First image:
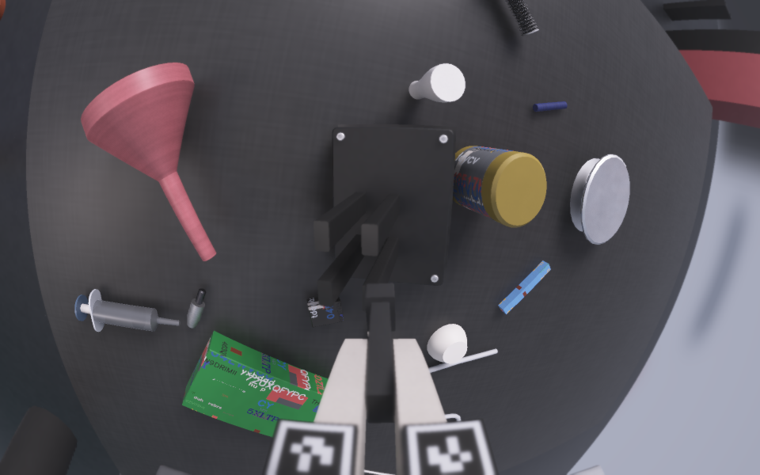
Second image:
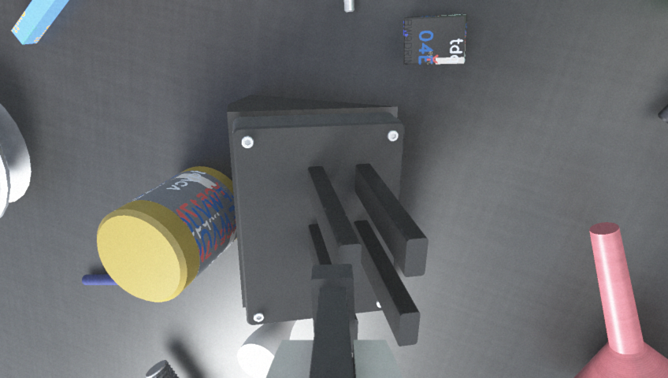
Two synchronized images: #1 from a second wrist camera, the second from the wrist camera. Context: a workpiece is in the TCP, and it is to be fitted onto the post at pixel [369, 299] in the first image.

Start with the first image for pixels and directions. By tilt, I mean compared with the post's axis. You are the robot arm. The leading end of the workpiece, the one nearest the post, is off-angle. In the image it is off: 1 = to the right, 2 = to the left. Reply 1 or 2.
2
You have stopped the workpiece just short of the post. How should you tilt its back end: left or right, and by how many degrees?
Left, 13°
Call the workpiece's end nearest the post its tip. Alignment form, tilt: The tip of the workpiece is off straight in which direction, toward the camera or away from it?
The tip is off straight by 4° toward the camera.
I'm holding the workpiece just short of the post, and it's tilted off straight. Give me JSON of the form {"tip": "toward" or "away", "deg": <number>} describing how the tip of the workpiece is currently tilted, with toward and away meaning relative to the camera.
{"tip": "toward", "deg": 4}
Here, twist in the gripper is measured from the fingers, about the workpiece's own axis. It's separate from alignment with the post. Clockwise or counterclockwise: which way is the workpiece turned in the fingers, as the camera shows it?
counterclockwise
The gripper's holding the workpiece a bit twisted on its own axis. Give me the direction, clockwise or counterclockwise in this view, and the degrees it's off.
Counterclockwise, 2°
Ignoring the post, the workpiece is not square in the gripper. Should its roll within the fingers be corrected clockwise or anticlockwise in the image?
Clockwise
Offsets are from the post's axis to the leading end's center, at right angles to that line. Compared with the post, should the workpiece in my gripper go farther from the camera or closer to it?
It should go farther from the camera.
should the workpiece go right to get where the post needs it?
no
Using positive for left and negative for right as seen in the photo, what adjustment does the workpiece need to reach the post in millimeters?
+4 mm
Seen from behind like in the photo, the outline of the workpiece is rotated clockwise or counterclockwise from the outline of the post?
counterclockwise
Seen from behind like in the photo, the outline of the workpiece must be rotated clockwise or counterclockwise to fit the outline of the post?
clockwise
